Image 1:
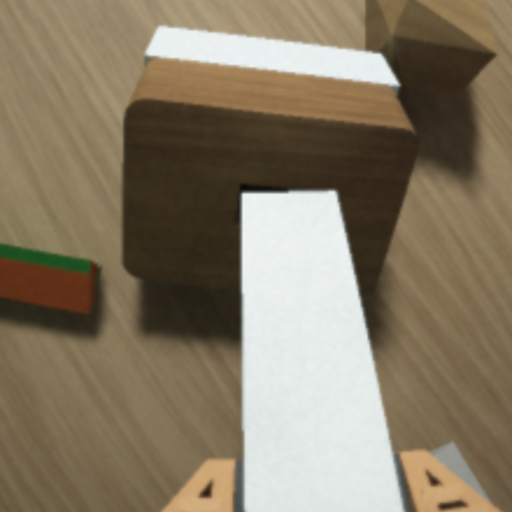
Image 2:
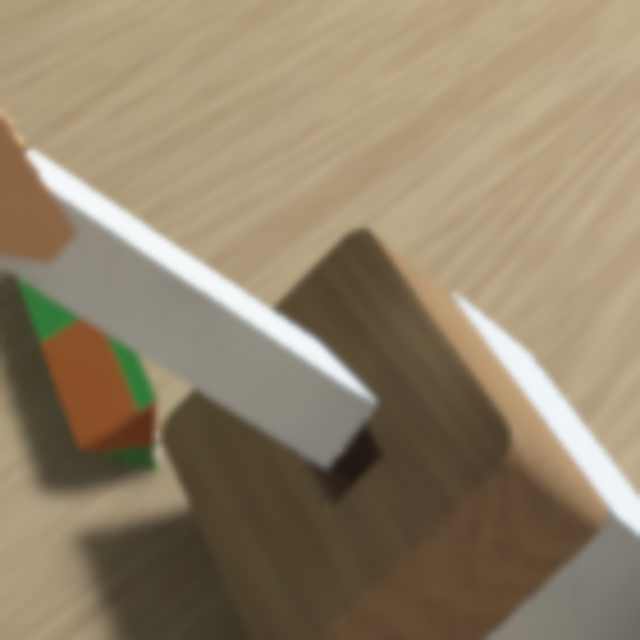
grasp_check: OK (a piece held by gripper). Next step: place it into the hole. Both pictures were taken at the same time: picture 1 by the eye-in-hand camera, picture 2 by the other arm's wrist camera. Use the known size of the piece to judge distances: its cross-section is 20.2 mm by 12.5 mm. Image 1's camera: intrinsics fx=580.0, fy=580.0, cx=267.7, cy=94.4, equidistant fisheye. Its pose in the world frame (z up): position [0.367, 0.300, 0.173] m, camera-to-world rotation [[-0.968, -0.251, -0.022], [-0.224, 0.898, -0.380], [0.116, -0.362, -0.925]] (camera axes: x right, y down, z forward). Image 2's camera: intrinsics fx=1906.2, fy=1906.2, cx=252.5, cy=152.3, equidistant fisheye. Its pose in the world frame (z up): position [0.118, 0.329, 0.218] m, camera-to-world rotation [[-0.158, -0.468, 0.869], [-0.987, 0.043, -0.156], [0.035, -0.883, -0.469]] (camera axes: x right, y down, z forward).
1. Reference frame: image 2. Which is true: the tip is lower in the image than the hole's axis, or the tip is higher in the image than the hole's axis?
Higher

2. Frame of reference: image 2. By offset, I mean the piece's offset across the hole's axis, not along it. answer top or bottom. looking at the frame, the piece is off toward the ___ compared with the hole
top

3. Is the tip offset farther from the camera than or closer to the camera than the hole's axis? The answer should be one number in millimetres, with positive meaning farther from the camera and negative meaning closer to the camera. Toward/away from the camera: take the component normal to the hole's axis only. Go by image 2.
-2

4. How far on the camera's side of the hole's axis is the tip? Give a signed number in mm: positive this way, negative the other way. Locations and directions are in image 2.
2

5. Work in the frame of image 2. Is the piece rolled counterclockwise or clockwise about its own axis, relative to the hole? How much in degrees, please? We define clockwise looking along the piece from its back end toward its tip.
Counterclockwise, 8°

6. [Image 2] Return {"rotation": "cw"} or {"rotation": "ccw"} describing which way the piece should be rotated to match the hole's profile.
{"rotation": "cw"}
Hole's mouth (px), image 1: (280, 210)
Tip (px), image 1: (288, 214)
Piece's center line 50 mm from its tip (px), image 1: (308, 404)
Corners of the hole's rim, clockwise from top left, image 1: (240, 183), (327, 192), (317, 235), (234, 227)
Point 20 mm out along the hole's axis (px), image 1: (284, 265)
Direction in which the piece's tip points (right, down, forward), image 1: [-0.04, -0.45, 0.89]
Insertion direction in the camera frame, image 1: [-0.02, -0.41, 0.91]
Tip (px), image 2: (324, 406)
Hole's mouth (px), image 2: (333, 445)
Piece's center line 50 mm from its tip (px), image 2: (89, 254)
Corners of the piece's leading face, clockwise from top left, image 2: (321, 345), (379, 405), (327, 469), (272, 406)
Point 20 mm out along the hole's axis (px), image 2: (249, 387)
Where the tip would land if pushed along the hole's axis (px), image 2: (355, 428)
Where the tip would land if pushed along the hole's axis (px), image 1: (286, 194)

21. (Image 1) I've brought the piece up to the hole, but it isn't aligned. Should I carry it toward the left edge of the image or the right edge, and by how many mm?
The left edge, 2 mm

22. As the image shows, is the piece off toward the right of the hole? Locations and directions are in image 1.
Yes
